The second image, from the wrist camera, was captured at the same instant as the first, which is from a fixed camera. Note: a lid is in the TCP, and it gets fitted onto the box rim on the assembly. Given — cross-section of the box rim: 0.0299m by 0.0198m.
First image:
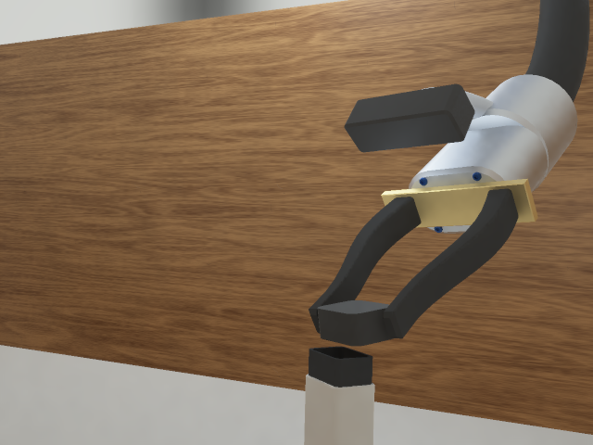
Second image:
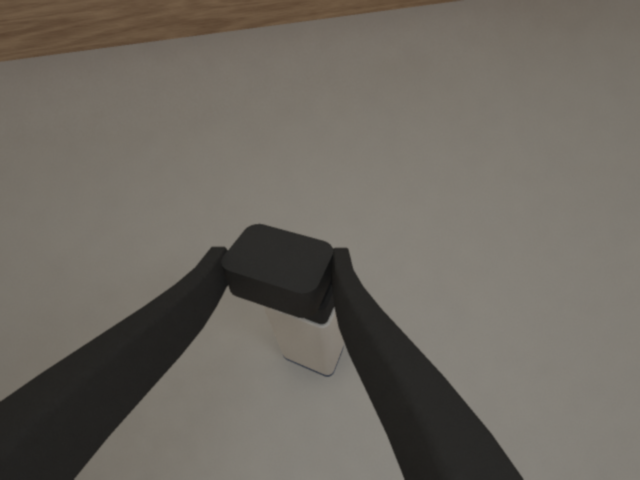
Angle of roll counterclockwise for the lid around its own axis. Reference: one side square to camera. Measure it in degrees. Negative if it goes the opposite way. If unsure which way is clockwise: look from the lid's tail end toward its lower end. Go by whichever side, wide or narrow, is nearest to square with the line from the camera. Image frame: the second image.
-30

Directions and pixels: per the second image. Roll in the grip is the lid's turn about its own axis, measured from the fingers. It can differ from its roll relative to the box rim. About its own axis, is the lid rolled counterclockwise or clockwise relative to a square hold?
Clockwise

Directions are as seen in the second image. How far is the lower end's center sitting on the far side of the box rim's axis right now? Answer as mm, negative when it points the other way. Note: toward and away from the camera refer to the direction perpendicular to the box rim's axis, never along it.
-3.7

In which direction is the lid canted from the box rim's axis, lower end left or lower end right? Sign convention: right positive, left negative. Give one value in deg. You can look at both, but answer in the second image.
-6

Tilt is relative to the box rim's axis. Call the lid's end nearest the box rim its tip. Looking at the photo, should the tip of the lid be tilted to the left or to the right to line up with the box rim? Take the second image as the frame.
To the right.

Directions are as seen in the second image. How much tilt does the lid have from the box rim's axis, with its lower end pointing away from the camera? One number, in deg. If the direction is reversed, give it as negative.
-5
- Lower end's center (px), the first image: x=357, y=337
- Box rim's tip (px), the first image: x=340, y=352
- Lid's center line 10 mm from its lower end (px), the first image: x=355, y=316
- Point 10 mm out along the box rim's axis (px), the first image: x=340, y=331
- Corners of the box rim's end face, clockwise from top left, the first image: x=306, y=348, x=342, y=346, x=375, y=357, x=337, y=359
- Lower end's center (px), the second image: x=281, y=281
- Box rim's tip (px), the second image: x=299, y=279
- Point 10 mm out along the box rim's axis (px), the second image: x=296, y=264
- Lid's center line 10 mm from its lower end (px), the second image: x=279, y=263
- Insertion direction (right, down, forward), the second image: [0.05, 0.63, 0.77]
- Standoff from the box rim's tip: 7.2 mm
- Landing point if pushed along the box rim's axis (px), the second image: x=284, y=291
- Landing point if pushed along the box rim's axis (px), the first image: x=357, y=352
